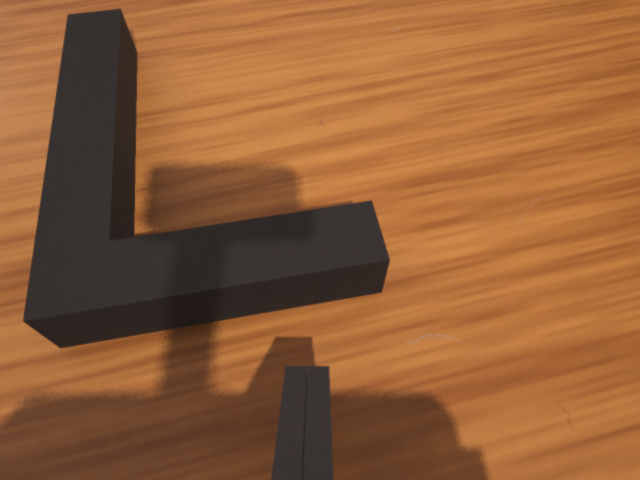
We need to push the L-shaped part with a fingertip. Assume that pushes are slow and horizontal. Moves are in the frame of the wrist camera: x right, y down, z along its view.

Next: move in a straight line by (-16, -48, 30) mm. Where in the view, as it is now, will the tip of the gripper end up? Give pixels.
(260, 216)

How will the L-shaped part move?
It slides, and turns counterclockwise by about 10° (seen from above).

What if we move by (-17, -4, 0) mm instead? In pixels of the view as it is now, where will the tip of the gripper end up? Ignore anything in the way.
(243, 378)
